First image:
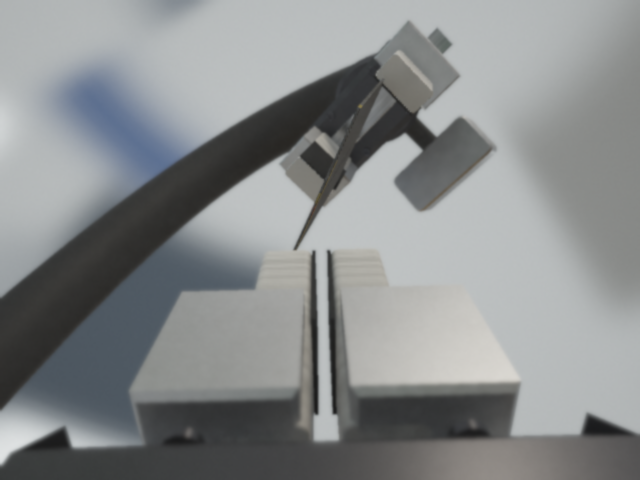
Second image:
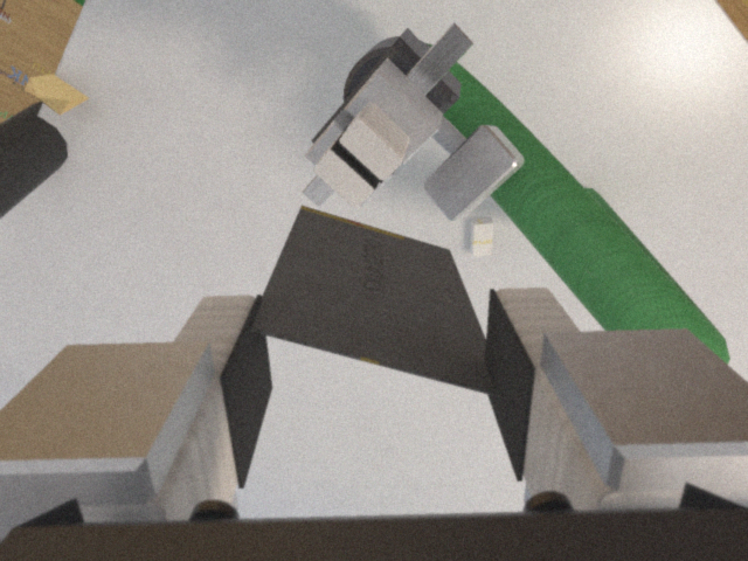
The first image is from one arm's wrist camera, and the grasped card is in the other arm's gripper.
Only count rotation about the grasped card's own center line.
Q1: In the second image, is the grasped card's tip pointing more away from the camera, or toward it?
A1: away
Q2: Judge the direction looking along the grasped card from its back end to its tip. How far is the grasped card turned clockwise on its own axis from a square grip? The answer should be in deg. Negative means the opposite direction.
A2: 19
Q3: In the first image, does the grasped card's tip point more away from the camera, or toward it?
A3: toward
